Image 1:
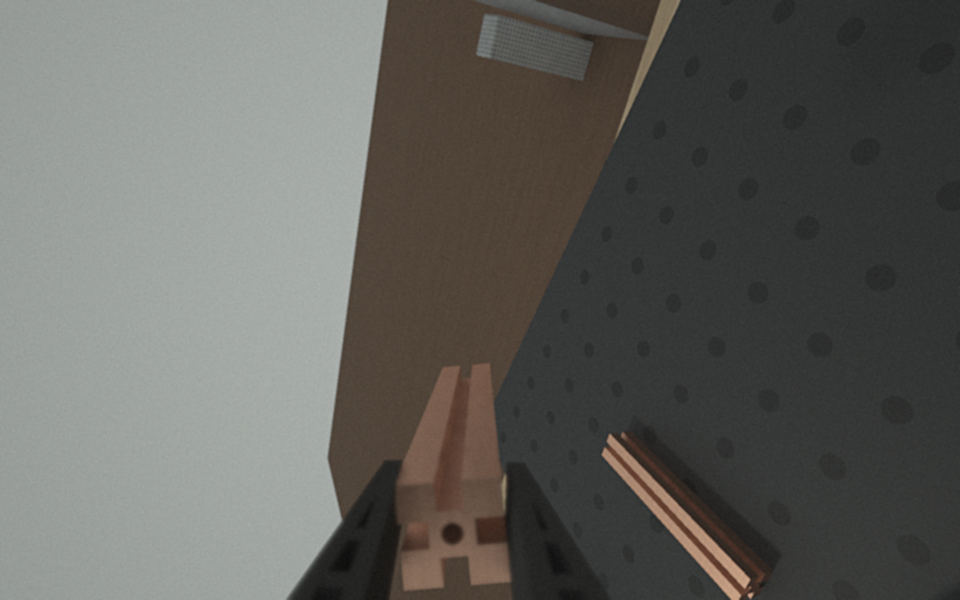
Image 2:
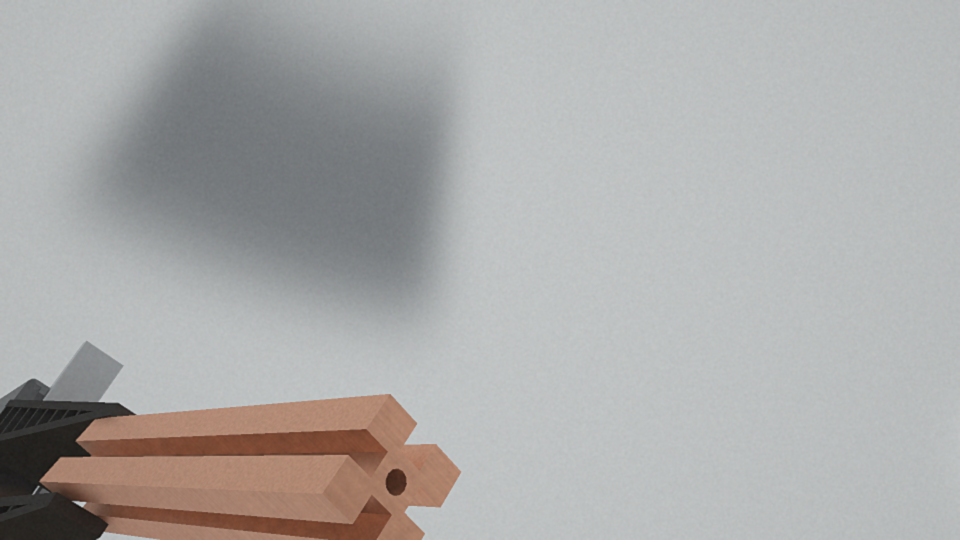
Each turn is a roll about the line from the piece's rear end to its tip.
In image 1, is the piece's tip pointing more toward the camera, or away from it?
Away

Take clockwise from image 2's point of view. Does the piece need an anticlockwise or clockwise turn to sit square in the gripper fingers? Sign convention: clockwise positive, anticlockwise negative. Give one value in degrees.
-6.9

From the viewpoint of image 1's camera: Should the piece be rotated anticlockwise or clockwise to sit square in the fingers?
Clockwise

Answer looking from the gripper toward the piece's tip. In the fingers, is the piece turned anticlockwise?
Yes
